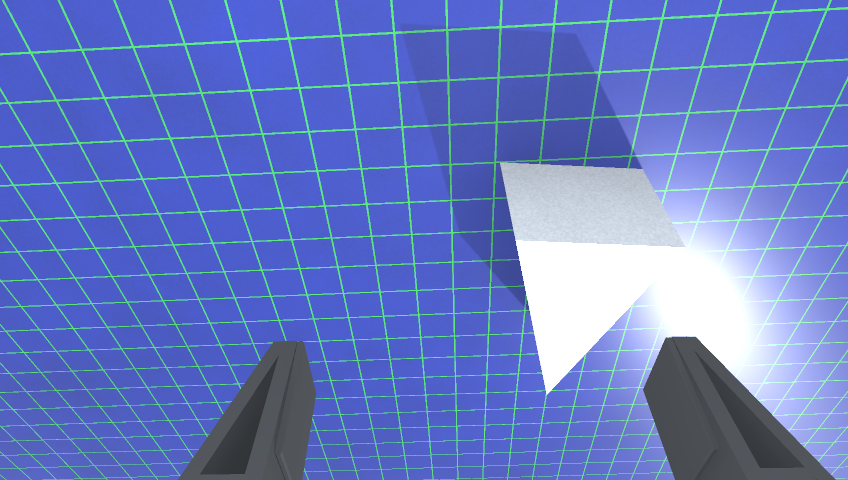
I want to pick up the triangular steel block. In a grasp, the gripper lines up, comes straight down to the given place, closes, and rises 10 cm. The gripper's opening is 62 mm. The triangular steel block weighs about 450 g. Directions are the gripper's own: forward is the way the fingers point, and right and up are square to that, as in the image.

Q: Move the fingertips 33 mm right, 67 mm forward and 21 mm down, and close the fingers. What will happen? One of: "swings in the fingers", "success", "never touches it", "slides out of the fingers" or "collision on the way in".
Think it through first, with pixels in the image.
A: Open fingertips: [465, 220] and [674, 217]
Their height above the table: 17 mm
Way in: clear.
The fingers overlap it by 20 mm from their tips.
Width at the pads: 44 mm
Once gripped, the pads press on it about 10° from head-on.
Weight: about 450 g
Center of mass: [566, 260], 18 mm horizontally from the middle of where it's gripped
The pads can hold that.
Answer: success

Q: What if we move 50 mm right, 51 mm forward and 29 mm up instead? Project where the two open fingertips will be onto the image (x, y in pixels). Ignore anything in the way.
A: [558, 89] and [843, 85]

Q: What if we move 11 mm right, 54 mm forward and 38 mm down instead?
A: [394, 294] and [600, 291]

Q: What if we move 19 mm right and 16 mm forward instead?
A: [417, 302] and [723, 298]

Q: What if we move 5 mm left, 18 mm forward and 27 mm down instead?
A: [319, 375] and [579, 372]
